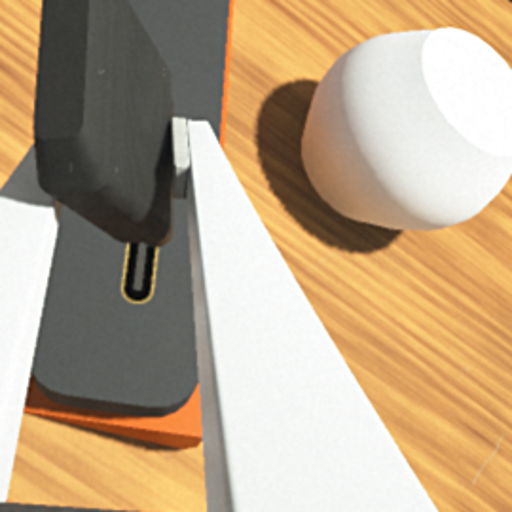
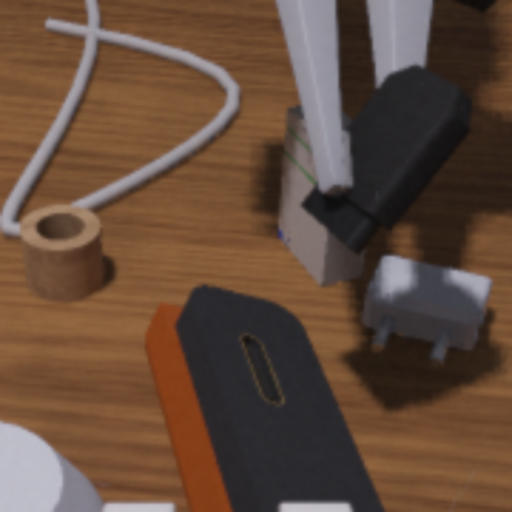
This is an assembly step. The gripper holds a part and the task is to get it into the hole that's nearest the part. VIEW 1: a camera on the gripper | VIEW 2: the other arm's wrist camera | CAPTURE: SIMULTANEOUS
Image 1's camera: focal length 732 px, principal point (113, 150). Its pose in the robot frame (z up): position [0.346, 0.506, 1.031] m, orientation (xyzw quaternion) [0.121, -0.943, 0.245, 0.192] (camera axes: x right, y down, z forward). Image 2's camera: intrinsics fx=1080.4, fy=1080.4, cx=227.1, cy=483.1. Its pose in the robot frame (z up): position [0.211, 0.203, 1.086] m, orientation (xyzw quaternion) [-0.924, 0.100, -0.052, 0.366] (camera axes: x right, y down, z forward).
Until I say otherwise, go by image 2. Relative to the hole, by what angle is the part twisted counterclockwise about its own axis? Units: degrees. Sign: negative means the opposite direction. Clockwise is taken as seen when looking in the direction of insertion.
4
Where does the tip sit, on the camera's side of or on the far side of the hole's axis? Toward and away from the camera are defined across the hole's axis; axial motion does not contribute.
far side
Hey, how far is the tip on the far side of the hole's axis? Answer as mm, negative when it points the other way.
3.7
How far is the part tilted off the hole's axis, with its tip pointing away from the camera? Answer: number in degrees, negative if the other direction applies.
-21
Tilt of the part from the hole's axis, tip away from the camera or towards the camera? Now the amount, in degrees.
towards, 21°
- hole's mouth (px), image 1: (143, 241)
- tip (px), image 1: (157, 168)
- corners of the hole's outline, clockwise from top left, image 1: (137, 186), (162, 189), (150, 302), (121, 298)
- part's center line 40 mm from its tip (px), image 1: (80, 81)
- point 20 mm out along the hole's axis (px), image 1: (148, 204)
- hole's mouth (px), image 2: (261, 368)
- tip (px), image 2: (328, 230)
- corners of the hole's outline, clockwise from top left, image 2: (239, 334), (258, 338), (284, 404), (264, 400)
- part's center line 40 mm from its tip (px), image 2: (426, 104)
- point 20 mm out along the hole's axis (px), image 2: (293, 314)
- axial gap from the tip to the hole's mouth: 45.1 mm
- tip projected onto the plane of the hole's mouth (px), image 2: (254, 357)
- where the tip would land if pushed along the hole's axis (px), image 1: (144, 260)
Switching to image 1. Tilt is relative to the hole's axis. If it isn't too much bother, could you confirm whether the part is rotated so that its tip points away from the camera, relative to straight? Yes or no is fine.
Yes
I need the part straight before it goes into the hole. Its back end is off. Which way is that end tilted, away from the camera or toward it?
Toward the camera.
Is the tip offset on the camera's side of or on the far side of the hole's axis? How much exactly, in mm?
camera's side, 4.9 mm
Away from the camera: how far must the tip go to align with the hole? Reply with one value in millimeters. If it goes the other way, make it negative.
4.9
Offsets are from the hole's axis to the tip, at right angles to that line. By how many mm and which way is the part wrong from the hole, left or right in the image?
0.9 mm right
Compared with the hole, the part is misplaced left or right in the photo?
Right
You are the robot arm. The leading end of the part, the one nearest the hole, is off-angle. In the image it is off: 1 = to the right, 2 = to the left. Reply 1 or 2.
1
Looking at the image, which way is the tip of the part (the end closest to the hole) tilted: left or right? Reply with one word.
right
